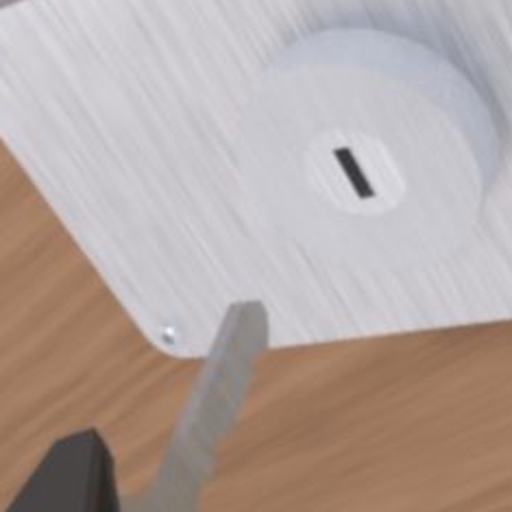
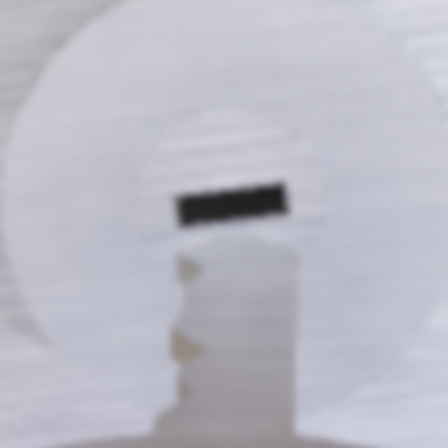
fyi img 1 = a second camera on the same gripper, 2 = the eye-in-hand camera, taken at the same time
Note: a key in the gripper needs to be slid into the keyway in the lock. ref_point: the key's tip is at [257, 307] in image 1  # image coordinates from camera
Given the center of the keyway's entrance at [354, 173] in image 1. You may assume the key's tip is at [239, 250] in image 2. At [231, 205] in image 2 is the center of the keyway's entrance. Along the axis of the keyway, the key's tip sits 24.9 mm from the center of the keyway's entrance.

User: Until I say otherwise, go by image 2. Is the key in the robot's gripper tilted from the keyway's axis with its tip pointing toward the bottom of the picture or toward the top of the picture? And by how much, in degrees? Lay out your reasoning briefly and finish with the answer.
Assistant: Tip at [239, 250]
20 mm back along its center line: [228, 369]
If it were straight, that would be at [236, 333]
The difference has a component of 36.3 px toward the bottom of the picture
At about 18.23 px/mm, that's 36.3 / 18.23 = 2.0 mm
Its rear end leans asin(2.0 / 20) = 6° that way, so its tip points toward the top of the picture
So: 6° up
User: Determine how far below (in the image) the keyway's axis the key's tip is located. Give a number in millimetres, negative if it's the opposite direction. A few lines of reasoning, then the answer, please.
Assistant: Tip at [239, 250], keyway at [231, 205]
Gap along the axis ≈ 24.9 mm
Pushed straight in, it lands at [241, 169]
Its miss has a component of 35.7 px toward the top of the picture
Scale that way ≈ 14.26 px/mm
Offset = 35.7 / 14.26 = 2.5 mm
So: -2.5
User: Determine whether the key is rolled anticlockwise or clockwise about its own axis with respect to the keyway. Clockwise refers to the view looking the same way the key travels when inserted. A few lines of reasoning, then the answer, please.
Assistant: Across its tip, its midline runs from [221, 249] to [257, 250]
Matched to the keyway, that would run from [221, 252] to [257, 247]
So it's rolled about 7° clockwise
So: clockwise
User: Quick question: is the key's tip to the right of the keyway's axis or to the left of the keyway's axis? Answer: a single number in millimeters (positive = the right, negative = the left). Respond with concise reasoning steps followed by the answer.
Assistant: Tip at [239, 250], keyway at [231, 205]
Gap along the axis ≈ 24.9 mm
Pushed straight in, it lands at [241, 169]
Its miss has a component of 9.8 px to the right
Scale that way ≈ 14.56 px/mm
Offset = 9.8 / 14.56 = 0.7 mm
So: 0.7
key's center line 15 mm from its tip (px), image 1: [217, 404]
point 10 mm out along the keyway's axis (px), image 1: [325, 225]
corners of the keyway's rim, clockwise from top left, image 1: [331, 149], [348, 146], [376, 195], [360, 199]
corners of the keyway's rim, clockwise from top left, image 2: [172, 194], [286, 180], [290, 215], [177, 229]
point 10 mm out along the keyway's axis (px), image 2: [230, 236]
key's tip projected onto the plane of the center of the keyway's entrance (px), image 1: [334, 170]
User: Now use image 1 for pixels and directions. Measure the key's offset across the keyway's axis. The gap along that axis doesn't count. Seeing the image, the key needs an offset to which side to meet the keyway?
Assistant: The right
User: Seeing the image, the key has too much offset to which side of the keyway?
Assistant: The left
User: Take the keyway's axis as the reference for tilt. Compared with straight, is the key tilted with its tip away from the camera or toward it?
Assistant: It's tilted with its tip away from the camera.
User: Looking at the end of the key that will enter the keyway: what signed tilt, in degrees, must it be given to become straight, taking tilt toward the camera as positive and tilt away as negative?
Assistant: 3°
